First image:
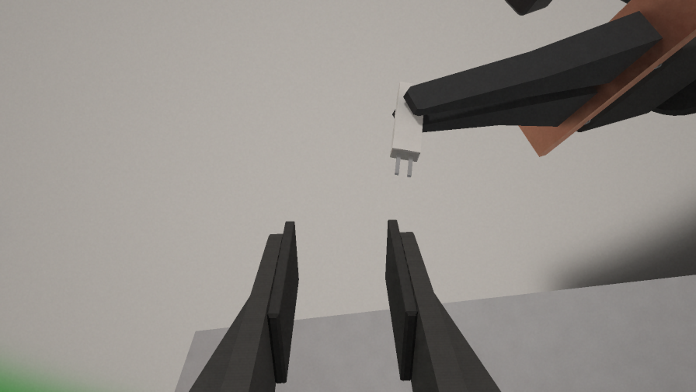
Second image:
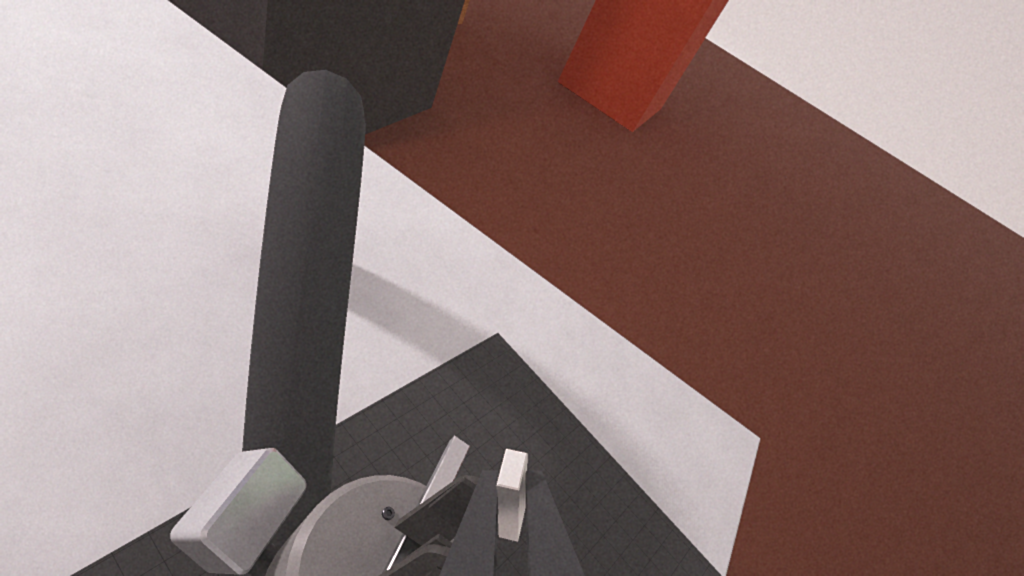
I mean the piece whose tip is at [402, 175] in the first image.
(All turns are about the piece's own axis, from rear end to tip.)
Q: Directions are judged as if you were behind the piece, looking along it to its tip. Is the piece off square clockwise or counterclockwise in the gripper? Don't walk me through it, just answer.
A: Clockwise

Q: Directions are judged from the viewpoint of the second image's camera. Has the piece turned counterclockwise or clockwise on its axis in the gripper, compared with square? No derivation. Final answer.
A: Clockwise

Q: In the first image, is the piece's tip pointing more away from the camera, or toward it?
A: Toward

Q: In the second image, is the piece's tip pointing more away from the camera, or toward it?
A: Away

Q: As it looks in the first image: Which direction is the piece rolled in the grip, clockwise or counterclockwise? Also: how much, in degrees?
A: Counterclockwise, 13 degrees

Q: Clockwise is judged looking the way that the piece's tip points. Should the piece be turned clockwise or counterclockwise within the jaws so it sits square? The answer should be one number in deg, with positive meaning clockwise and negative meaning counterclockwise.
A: -13
